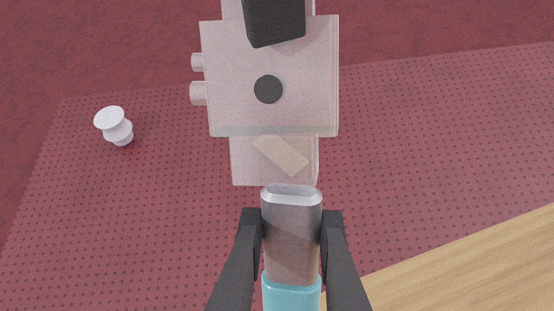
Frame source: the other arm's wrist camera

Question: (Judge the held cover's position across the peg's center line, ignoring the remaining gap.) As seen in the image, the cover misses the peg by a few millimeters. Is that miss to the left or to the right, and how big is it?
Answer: To the left, 4 mm

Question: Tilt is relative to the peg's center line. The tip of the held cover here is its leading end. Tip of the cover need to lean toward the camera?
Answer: No

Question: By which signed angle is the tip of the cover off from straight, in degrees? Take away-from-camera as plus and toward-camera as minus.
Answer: -17°

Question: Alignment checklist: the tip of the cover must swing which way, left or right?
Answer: left

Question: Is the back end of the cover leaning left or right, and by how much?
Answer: Left, 2°

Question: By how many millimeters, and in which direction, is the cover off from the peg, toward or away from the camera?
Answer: 2 mm toward the camera
